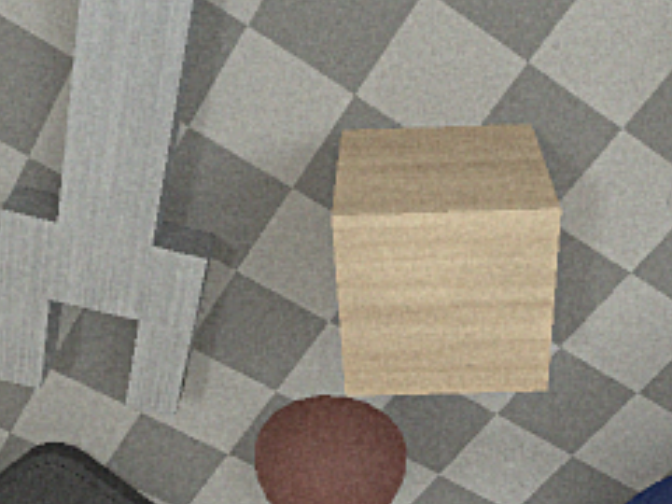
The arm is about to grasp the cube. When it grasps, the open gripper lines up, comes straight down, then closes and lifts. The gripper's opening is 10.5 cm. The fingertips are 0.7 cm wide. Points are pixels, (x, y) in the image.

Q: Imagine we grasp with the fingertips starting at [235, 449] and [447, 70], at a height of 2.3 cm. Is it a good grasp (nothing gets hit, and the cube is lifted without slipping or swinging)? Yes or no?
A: No
